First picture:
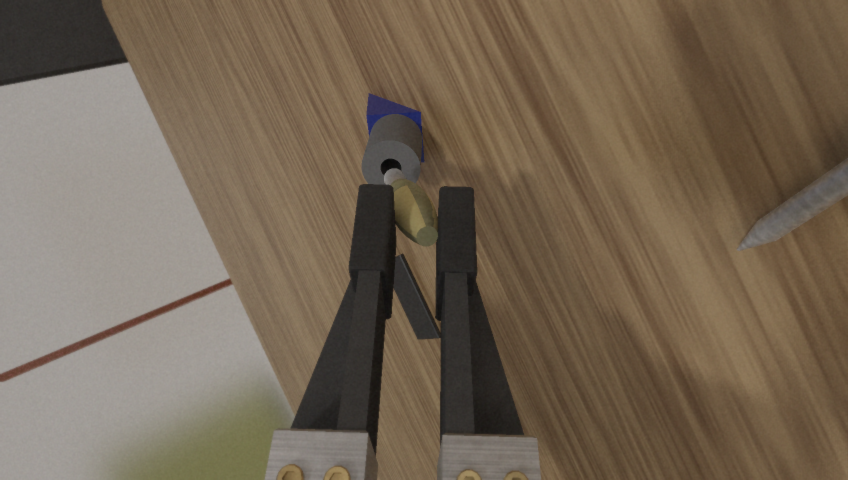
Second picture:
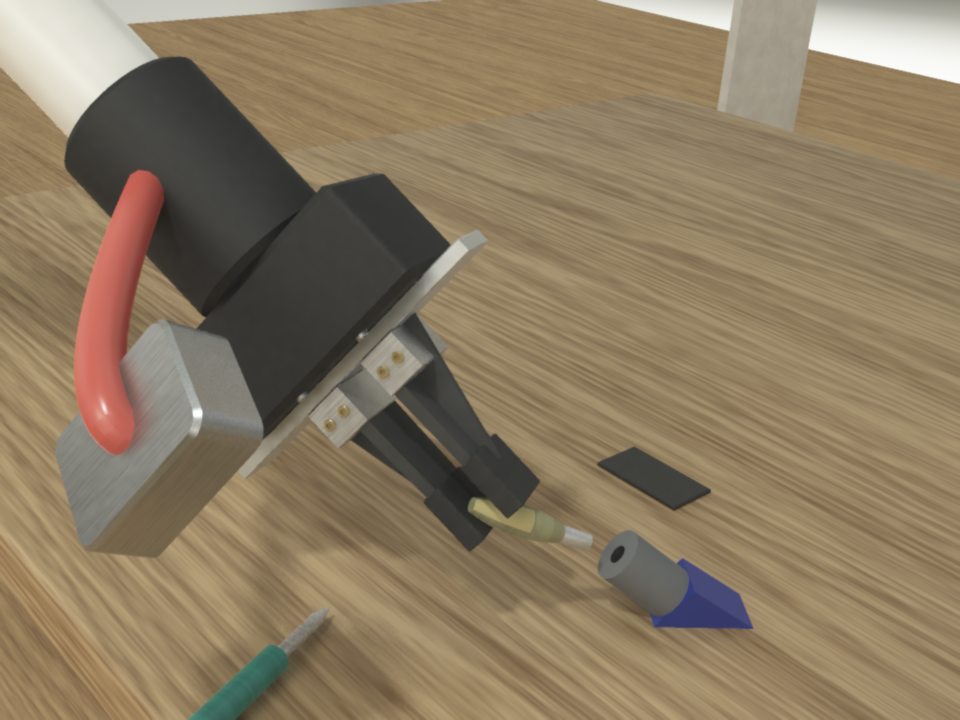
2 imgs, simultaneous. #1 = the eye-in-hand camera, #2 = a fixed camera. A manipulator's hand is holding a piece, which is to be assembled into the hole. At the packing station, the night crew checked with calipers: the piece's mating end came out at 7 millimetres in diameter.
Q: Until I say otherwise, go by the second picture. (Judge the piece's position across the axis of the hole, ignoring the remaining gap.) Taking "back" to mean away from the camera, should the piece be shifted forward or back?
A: back

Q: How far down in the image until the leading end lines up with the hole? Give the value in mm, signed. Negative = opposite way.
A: -3

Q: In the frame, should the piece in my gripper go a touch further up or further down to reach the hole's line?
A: up

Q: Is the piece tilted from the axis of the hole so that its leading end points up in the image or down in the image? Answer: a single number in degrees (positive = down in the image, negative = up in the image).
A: -16
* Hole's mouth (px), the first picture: (391, 168)
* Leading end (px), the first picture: (393, 178)
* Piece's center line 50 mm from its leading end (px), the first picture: (426, 235)
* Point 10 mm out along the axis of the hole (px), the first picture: (388, 180)
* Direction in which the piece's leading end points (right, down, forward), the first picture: [-0.22, -0.40, 0.89]
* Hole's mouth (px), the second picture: (617, 554)
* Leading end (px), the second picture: (587, 542)
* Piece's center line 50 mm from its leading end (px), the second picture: (472, 505)
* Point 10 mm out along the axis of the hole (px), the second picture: (599, 540)
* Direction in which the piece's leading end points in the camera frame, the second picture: [0.87, 0.33, 0.37]
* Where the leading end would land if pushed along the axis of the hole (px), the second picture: (614, 562)
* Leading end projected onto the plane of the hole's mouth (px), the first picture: (396, 160)

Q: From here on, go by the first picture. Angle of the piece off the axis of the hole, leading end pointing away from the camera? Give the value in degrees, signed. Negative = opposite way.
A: 11

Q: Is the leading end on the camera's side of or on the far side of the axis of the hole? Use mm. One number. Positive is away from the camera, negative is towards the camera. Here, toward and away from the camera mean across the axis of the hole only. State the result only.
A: -3

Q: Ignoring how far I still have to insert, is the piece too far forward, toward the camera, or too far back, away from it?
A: It's too far forward.
